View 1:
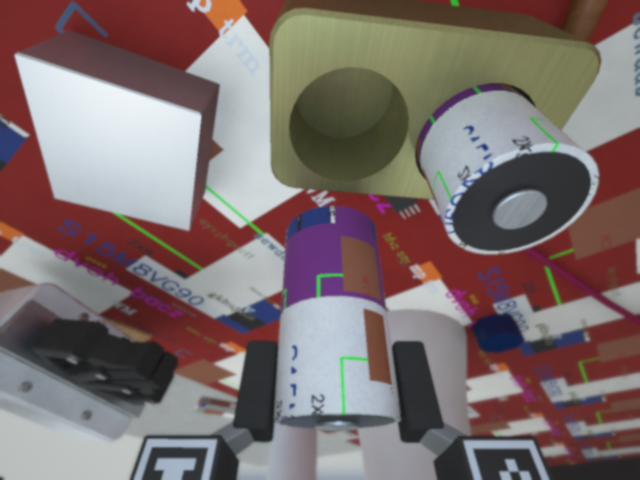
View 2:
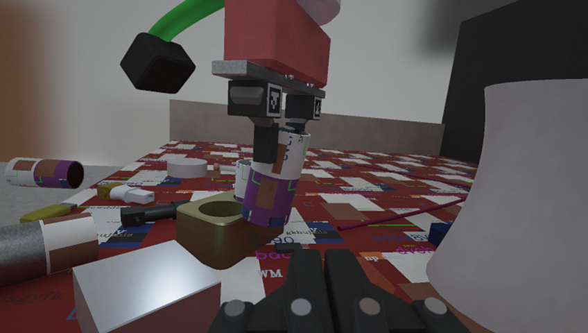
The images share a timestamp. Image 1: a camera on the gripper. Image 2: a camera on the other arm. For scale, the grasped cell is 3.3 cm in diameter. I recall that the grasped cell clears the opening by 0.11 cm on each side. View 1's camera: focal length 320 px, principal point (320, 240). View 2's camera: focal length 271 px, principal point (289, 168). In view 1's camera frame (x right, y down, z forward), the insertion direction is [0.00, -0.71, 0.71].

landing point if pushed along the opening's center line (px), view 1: (330, 226)
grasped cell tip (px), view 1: (330, 234)
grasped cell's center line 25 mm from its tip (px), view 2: (273, 181)
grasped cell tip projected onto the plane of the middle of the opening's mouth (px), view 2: (264, 221)
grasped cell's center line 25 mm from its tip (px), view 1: (332, 296)
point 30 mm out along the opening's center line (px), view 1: (356, 192)
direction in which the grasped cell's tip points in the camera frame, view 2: [-0.24, 0.94, 0.25]

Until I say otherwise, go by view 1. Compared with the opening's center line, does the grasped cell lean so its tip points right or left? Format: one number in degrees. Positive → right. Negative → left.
0
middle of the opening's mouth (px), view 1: (348, 131)
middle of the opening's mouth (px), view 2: (222, 208)
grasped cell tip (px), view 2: (264, 215)
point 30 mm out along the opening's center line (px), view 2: (224, 169)

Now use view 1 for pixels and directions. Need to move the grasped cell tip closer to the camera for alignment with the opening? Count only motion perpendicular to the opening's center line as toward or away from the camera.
yes

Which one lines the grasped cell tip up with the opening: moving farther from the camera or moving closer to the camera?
closer

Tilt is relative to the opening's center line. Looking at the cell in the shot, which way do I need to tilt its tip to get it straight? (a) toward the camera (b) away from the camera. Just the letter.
b

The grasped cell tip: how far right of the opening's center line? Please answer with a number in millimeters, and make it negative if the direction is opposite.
-7.9

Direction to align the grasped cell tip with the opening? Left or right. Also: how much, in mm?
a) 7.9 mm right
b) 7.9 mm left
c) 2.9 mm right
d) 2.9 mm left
a

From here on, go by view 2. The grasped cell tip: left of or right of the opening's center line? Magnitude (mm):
30.1 mm right

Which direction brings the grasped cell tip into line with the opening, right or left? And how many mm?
30.1 mm left

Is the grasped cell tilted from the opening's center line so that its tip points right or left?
left

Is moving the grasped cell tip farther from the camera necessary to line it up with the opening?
yes

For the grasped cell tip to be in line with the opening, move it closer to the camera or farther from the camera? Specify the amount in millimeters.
24.1 mm farther
